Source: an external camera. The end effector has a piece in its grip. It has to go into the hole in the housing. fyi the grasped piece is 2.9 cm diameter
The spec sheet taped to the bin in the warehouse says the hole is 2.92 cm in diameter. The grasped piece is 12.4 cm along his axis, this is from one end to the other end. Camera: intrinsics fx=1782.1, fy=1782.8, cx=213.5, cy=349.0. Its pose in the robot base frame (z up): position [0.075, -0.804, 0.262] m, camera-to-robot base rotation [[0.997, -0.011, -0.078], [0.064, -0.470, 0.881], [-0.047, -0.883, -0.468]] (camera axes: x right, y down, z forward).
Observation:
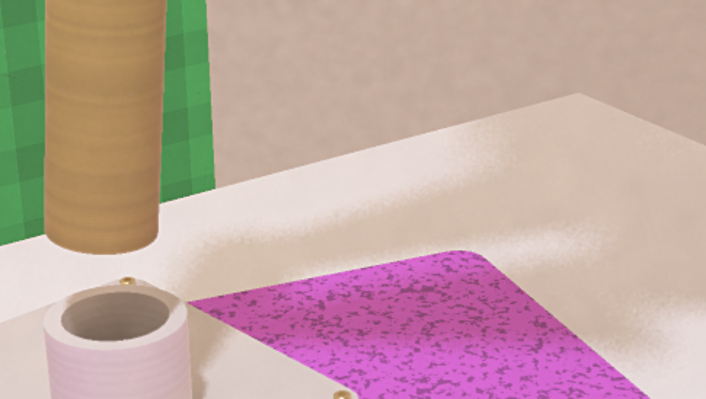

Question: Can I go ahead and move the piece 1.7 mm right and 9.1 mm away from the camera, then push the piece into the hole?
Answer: Not yet. Swing the piece's back end 5° left, pivoting on its lower end. Then make that move, and slide it straight in.
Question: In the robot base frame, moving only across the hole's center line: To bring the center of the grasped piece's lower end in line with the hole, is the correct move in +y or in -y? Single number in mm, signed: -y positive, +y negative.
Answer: -9.2
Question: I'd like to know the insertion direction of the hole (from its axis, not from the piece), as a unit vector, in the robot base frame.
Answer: [0.00, 0.00, -1.00]
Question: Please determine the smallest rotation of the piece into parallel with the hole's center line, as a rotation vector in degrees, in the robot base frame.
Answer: [0, -5, 0]
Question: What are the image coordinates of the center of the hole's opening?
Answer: (115, 316)
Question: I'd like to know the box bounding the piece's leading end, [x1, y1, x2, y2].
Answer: [44, 207, 158, 254]
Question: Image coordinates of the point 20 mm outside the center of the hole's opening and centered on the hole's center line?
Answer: (109, 248)
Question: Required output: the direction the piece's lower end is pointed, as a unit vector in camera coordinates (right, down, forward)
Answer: [-0.05, 0.88, 0.47]
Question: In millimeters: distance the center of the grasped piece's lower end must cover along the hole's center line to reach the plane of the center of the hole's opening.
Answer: 29.1 mm
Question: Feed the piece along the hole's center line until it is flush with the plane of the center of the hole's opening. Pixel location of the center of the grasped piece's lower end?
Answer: (109, 332)
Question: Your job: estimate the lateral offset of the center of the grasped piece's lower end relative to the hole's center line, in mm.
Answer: 9.2
